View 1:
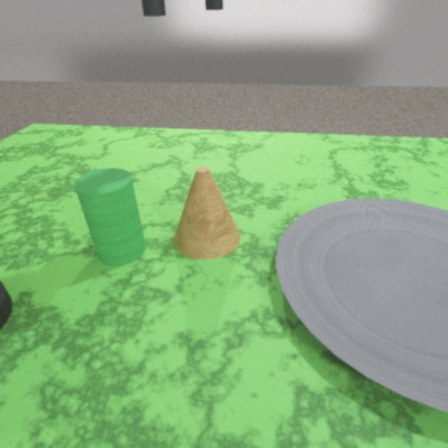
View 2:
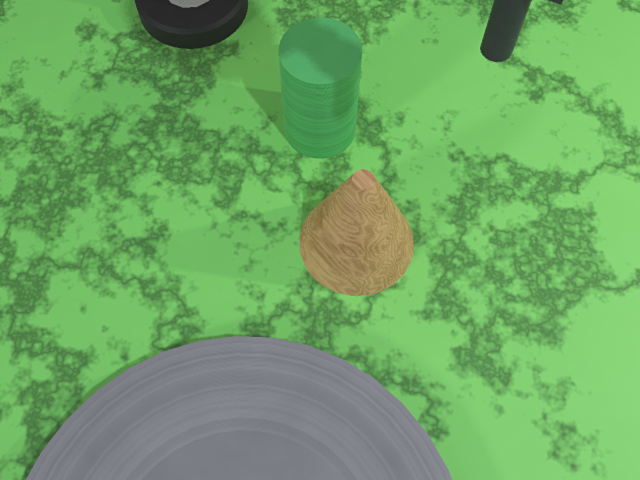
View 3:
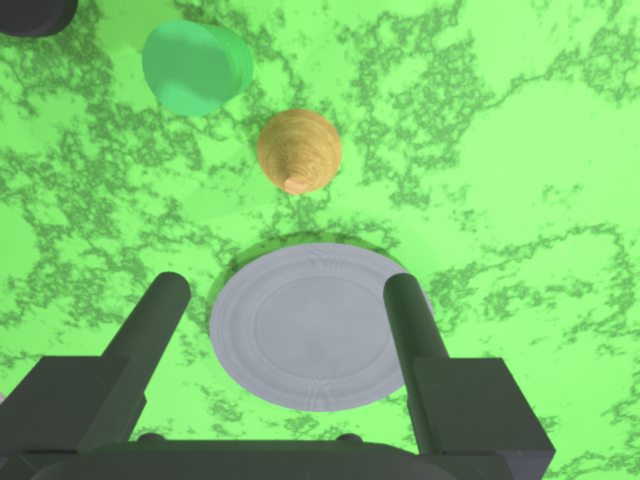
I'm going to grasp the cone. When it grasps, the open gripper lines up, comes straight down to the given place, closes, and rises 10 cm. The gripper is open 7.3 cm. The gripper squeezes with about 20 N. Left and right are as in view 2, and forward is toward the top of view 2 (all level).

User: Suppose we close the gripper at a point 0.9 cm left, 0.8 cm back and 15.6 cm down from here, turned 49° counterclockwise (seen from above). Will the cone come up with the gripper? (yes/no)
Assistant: yes
